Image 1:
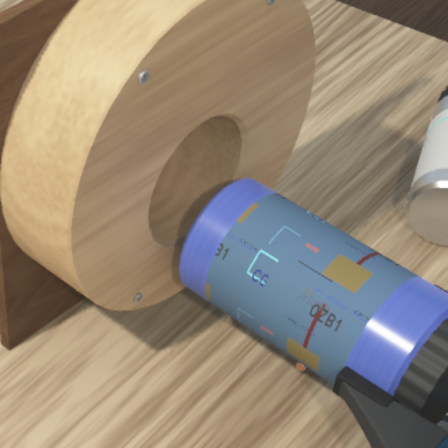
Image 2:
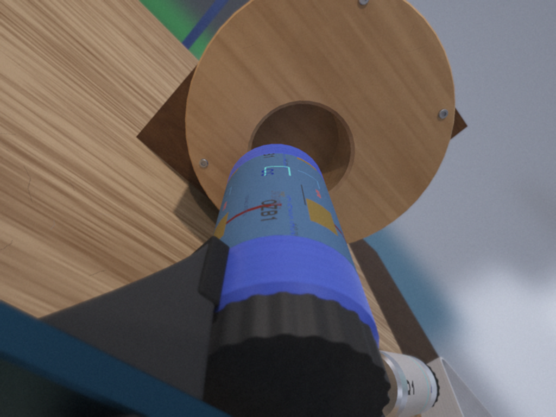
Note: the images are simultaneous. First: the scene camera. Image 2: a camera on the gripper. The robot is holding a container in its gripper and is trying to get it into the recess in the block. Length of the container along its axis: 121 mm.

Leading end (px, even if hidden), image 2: (275, 189)
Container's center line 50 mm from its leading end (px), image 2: (277, 239)
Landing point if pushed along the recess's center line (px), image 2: (275, 181)
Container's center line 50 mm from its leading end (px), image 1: (309, 289)
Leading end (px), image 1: (217, 231)
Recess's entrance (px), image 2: (301, 157)

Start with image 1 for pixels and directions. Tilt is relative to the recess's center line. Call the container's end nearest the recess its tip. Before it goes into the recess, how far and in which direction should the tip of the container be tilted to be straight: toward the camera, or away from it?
3° away from the camera

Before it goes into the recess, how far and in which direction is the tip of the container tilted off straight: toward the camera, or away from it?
3° toward the camera
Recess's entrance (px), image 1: (199, 181)
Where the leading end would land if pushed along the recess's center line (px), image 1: (197, 219)

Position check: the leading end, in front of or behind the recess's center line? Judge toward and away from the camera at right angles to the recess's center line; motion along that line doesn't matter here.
Behind
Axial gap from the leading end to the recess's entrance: 0.0121 m

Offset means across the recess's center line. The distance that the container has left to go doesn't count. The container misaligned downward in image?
Yes
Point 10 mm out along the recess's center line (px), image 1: (216, 191)
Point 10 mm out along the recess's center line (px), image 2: (302, 162)

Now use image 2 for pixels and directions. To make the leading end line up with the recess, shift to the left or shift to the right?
Right

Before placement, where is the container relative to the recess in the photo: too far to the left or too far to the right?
It's too far to the left.

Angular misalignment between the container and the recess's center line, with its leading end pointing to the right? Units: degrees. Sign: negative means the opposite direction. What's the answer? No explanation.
1

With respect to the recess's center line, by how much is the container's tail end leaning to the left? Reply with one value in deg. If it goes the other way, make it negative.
1
